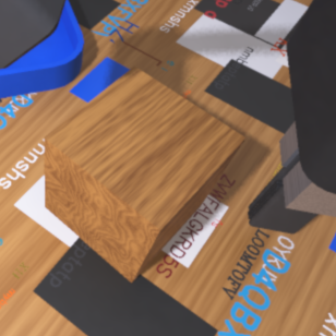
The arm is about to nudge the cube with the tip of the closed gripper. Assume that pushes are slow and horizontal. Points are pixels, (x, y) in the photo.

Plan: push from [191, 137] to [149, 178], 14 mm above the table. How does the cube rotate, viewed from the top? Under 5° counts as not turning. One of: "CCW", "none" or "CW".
none
